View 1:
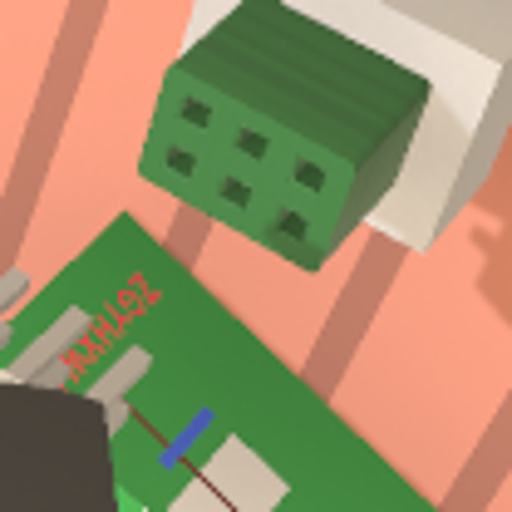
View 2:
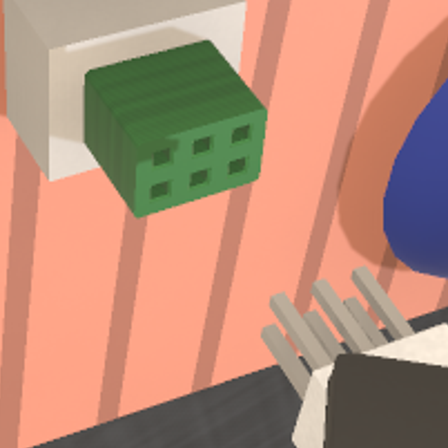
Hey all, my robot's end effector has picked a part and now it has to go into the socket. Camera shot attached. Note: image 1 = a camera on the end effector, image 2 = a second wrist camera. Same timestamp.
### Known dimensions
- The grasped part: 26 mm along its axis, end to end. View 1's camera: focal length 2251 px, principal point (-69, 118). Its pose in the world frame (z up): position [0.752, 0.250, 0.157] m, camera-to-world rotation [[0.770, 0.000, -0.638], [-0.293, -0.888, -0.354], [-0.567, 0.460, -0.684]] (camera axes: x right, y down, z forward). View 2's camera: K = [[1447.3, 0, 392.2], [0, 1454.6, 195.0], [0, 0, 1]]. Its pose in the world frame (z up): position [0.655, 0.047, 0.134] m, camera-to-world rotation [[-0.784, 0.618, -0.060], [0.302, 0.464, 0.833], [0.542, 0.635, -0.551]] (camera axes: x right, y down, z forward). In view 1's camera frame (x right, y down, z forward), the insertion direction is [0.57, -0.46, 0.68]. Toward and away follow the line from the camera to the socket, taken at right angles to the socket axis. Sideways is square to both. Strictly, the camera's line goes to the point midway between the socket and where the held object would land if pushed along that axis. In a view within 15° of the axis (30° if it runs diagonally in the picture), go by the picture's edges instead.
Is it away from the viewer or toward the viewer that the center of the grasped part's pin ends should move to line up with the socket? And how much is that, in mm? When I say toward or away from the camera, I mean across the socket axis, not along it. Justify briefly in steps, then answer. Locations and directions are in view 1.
View 1: leading end at (69, 344), socket at (242, 170)
View 2: leading end at (313, 300), socket at (201, 163)
Let g be the gap along the axis, d the offset away from view 1's camera, and s the offset to the right in view 1
s ≈ 0.0 mm
In view 1 it looks 17.1 mm out along the axis: 0.67 g + 0.74 d = 17.1
In view 2 it looks 18.6 mm out along the axis: 0.78 g - 0.41 d - 0.48 s = 18.6
Solving: g = 24.4 mm, d = 1.0 mm
So: Toward, 1.0 mm

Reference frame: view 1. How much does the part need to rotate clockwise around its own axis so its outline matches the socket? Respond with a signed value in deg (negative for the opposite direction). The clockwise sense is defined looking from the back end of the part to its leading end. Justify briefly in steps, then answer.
Across its leading end, its midline runs from (2, 299) to (138, 389)
Matched to the socket, that would run from (1, 302) to (139, 386)
So it's rolled about 3° clockwise
So: -3

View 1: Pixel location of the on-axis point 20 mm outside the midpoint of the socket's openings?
(109, 303)

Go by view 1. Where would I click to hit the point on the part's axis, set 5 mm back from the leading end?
(32, 379)

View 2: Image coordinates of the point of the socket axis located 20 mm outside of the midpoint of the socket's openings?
(288, 278)

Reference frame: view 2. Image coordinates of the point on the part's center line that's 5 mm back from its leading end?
(337, 334)

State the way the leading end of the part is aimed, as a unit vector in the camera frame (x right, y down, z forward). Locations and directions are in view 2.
[-0.53, -0.68, 0.51]

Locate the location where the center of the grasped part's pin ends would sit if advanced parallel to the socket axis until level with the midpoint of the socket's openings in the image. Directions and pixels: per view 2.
(204, 156)

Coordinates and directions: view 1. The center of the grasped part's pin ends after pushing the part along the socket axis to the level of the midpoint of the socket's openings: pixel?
(235, 176)

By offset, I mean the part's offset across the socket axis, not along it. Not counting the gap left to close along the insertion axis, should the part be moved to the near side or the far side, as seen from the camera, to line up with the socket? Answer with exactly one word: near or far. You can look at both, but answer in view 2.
far
